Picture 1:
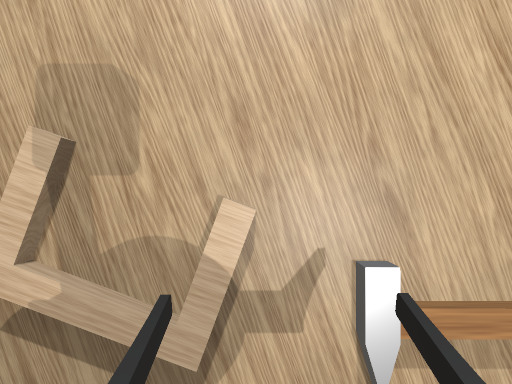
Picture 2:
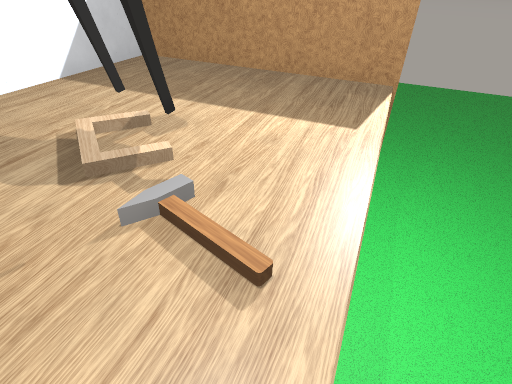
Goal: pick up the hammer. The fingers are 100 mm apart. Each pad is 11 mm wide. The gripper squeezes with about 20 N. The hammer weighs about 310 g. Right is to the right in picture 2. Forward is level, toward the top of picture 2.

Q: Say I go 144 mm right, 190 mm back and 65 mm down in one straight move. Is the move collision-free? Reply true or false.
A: true
